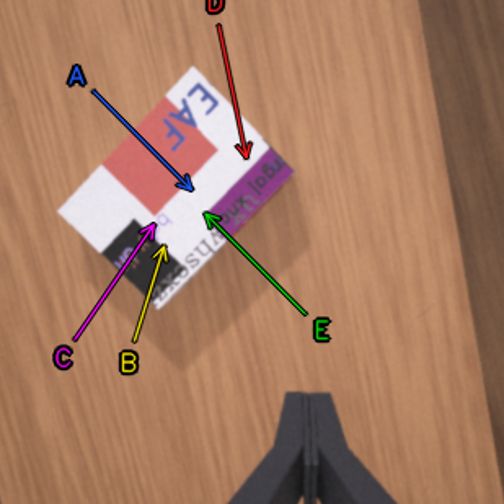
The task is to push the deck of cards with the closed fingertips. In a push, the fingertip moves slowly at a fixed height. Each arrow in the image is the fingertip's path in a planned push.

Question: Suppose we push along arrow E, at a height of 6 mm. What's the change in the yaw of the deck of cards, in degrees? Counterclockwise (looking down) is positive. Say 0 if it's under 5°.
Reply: 0
